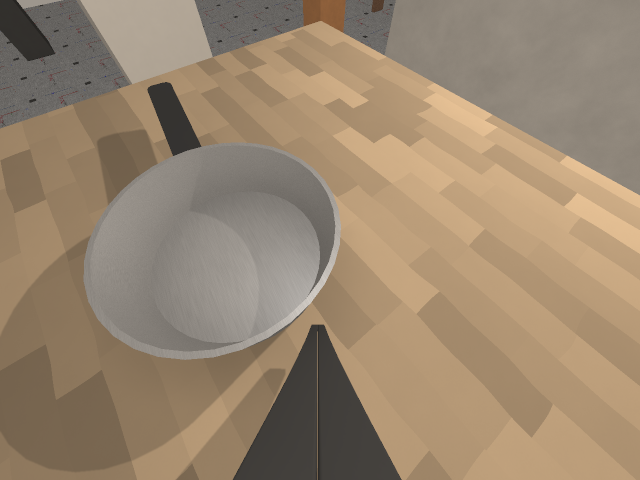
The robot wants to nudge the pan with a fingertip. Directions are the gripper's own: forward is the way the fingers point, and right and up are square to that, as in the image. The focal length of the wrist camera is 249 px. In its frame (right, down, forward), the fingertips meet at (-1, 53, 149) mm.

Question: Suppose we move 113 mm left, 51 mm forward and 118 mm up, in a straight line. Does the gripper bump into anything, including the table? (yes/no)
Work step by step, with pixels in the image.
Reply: Path of the gripper's tip: (317, 328) to (155, 132)
Height above the table: 21 mm to 63 mm
After 10 mm, a finger hits the pan at (300, 311).
Answer: yes
